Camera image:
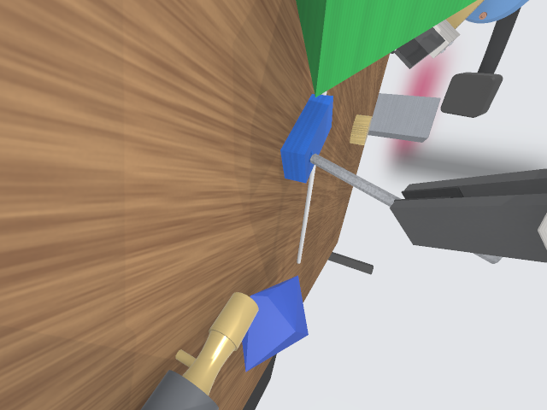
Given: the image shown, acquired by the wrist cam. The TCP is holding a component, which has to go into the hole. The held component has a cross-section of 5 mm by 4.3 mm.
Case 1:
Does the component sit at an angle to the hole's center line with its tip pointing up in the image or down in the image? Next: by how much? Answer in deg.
Up, 16°
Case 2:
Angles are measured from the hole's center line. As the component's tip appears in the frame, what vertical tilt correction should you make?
Tip tilted down
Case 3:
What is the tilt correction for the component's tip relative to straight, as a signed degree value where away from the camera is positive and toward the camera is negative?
-13°
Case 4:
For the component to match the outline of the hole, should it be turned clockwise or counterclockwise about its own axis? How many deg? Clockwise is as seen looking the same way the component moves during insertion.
Hard to tell from this view: somewhere between 25° clockwise and 21° counterclockwise. I'd look again from closer, or from another side.
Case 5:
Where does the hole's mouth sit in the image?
(310, 156)
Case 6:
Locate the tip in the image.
(312, 157)
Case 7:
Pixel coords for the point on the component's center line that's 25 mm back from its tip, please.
(356, 181)
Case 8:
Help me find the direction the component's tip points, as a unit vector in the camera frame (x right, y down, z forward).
[-0.69, -0.53, 0.49]
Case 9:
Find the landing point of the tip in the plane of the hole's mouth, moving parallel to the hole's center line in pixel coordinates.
(310, 157)
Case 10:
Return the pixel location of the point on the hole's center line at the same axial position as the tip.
(313, 156)
